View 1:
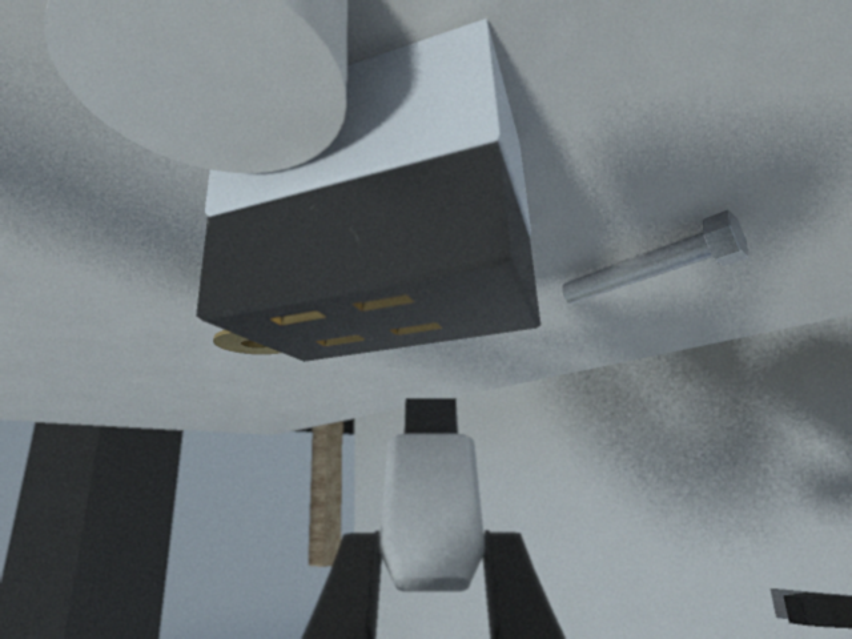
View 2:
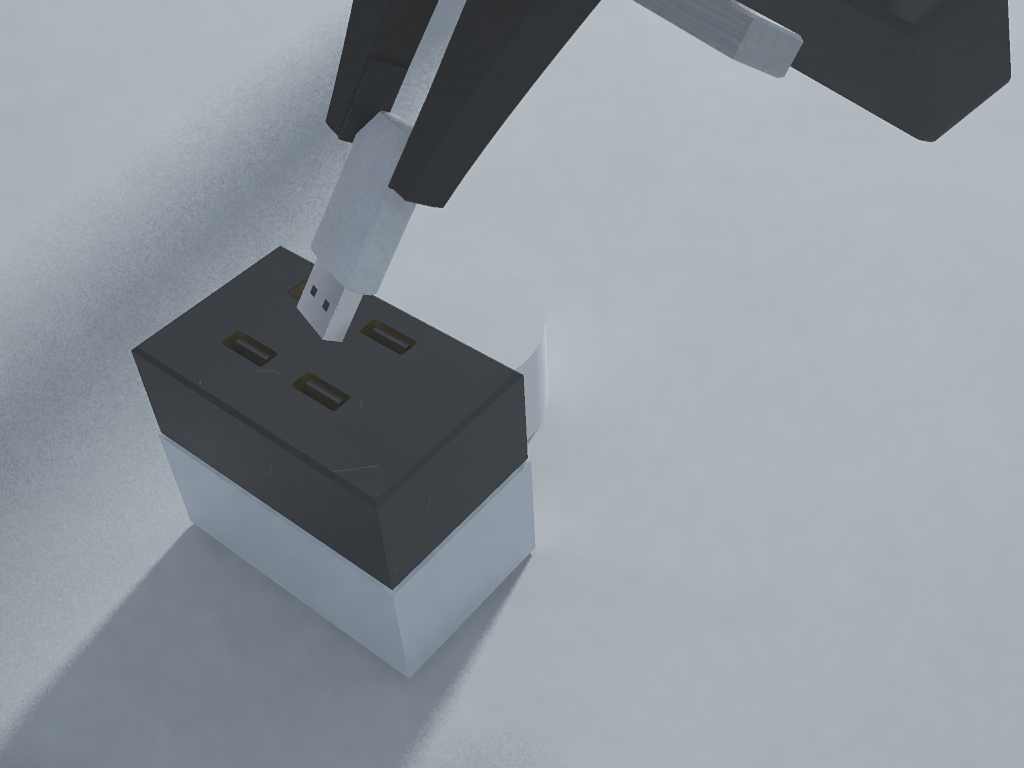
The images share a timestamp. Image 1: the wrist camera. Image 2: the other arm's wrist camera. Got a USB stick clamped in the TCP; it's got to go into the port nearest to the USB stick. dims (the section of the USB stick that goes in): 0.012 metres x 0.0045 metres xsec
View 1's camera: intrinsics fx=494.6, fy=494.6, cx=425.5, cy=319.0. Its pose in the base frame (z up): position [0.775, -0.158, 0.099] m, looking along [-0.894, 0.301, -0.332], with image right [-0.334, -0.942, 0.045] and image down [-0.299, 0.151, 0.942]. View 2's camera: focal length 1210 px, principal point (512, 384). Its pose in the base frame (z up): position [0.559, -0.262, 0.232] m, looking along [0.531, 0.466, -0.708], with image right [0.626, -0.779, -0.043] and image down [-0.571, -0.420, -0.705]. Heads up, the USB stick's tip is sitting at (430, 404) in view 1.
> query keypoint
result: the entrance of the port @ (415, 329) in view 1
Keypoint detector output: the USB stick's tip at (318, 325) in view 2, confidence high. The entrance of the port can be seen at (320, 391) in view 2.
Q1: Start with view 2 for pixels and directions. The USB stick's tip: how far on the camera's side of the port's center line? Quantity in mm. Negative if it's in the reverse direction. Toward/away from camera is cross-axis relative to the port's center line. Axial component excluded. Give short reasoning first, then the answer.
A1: View 2: tip at (318, 325), port at (320, 391)
View 1: tip at (430, 404), port at (415, 329)
Let g be the gap along the axis, d the offset away from view 2's camera, and s the offset to the right in view 2
s ≈ 2.3 mm
In view 2 it looks 12.3 mm out along the axis: 0.72 g + 0.7 d = 12.3
In view 1 it looks 17.8 mm out along the axis: 0.95 g - 0.09 d - 0.3 s = 17.8
Solving: g = 19.3 mm, d = -2.2 mm
Answer: 2.2
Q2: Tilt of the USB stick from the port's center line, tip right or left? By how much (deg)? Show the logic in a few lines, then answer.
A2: Tip at (318, 325)
30 mm back along its center line: (379, 184)
If it were straight, that would be at (291, 196)
The difference has a component of 90.0 px right
At about 5.7 px/mm, that's 90.0 / 5.7 = 15.8 mm
Its tail end leans asin(15.8 / 30) = 32° that way, so its tip points left
Answer: left, 32°
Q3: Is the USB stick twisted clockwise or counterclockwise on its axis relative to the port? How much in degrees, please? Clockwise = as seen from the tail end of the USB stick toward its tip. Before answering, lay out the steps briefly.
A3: Across its tip, its midline runs from (308, 324) to (328, 326)
Matched to the port, that would run from (311, 326) to (326, 324)
So it's rolled about 20° clockwise
Answer: clockwise, 20°
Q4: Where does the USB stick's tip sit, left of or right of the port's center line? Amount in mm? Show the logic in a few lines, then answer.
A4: Tip at (318, 325), port at (320, 391)
Gap along the axis ≈ 19.3 mm
Pushed straight in, it lands at (333, 396)
Its miss has a component of 11.7 px right
Scale that way ≈ 5.02 px/mm
Offset = 11.7 / 5.02 = 2.3 mm
Answer: right, 2.3 mm
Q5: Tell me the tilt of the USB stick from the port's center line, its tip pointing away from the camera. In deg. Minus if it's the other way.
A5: -14
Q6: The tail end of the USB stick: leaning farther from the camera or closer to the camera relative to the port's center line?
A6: farther
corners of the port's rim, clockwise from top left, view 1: (388, 329), (436, 322), (442, 328), (396, 335)
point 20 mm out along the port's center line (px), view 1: (418, 408)
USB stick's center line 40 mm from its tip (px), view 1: (432, 575)
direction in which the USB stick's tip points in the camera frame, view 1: [0.00, -0.59, 0.80]
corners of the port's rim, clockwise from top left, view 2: (290, 385), (307, 370), (351, 397), (333, 411)
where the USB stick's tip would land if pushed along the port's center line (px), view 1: (427, 326)
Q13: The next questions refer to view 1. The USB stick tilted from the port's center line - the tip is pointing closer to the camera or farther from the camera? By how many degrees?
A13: farther, 34°
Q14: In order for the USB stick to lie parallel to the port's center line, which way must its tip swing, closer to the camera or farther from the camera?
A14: closer
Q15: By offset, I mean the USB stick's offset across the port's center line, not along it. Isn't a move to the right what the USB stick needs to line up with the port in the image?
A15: No
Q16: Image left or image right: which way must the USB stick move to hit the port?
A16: Image left
